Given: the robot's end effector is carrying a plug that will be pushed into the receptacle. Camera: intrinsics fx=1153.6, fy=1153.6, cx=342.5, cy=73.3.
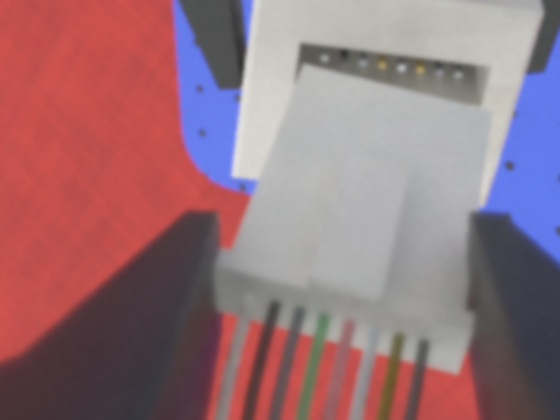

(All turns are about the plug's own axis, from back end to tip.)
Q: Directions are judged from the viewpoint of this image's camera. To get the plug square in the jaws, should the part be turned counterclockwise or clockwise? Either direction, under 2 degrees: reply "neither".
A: counterclockwise

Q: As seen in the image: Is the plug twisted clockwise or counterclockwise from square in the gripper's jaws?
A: clockwise

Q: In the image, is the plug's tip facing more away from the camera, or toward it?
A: away
